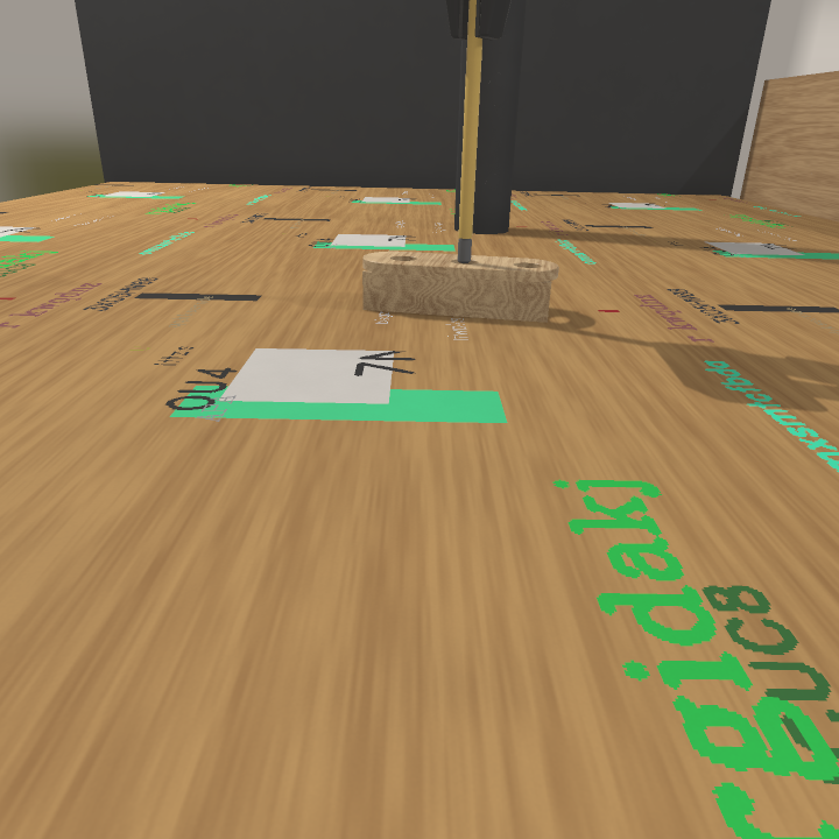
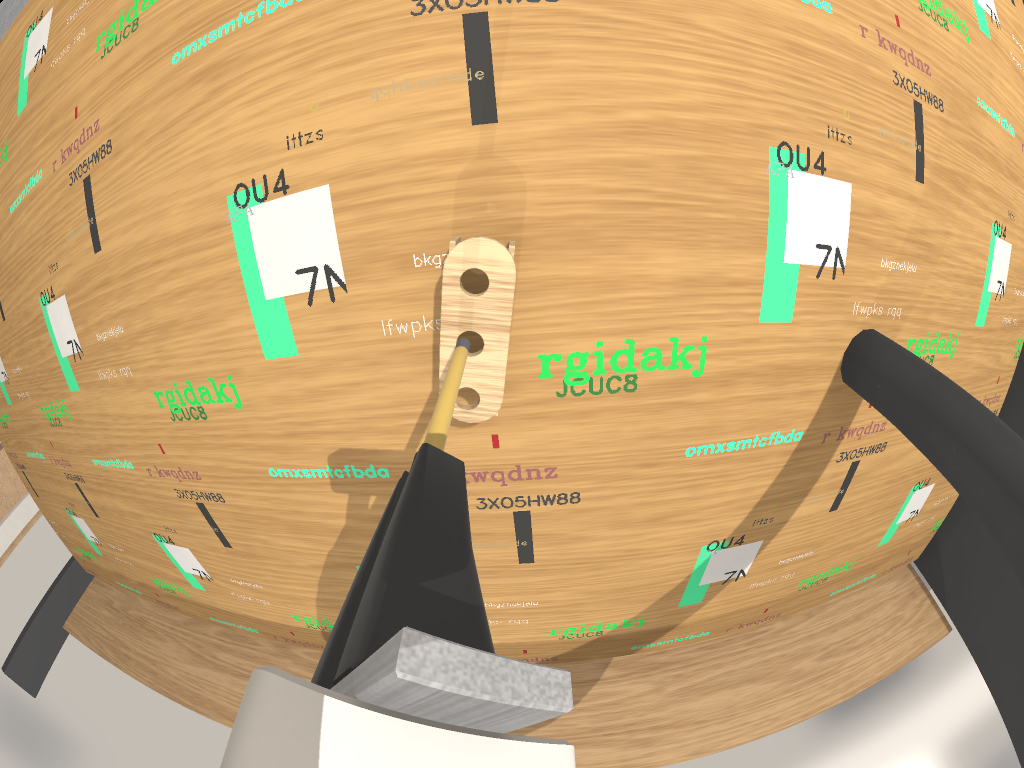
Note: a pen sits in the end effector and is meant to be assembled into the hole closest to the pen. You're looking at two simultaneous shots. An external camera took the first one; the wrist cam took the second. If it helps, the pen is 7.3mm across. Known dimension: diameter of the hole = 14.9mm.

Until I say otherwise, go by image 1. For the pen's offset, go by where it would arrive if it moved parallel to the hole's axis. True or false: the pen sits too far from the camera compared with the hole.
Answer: False
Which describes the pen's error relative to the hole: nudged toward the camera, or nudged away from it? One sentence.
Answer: It's nudged toward the camera.
